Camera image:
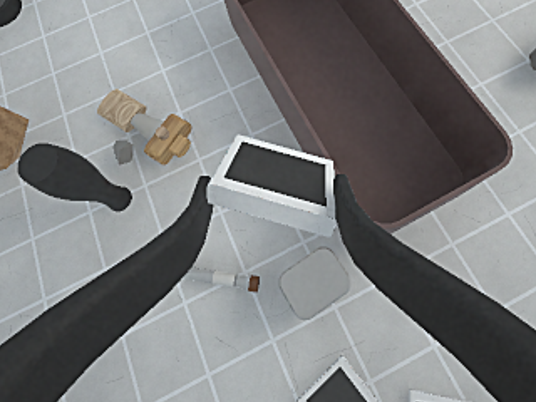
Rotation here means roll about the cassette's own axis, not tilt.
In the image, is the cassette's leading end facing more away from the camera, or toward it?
away
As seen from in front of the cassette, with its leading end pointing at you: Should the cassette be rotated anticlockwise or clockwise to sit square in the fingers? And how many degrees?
15 degrees clockwise
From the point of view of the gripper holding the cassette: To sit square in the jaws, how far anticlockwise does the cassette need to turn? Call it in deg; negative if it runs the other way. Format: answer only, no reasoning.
15
